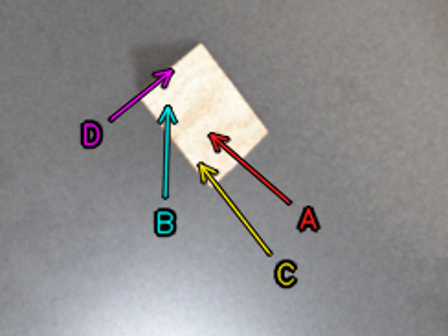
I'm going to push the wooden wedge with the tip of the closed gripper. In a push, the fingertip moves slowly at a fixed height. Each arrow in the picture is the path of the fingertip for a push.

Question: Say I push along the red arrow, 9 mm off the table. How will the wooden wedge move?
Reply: It slides along with almost no turn.
